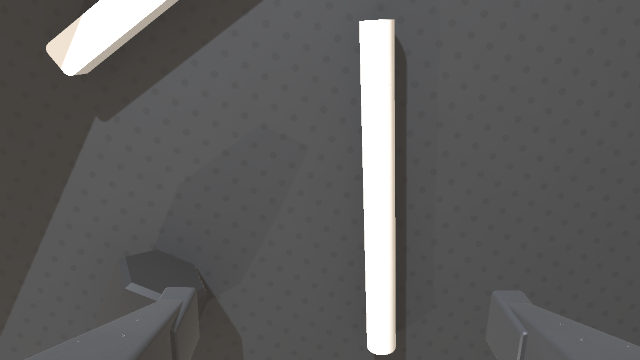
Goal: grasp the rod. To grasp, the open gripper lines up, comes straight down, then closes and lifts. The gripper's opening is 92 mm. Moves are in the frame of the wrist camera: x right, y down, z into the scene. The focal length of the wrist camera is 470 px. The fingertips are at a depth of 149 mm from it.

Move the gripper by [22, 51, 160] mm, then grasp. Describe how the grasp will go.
It's held firmly, and lifts cleanly.

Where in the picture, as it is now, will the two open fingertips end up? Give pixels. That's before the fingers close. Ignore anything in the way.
[295, 322] and [435, 323]

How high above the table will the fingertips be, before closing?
6 mm

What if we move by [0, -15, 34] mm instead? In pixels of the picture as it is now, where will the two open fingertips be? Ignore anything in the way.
[221, 249] and [456, 251]

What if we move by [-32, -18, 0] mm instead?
[96, 255] and [386, 258]

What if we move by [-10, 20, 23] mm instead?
[188, 349] and [438, 351]
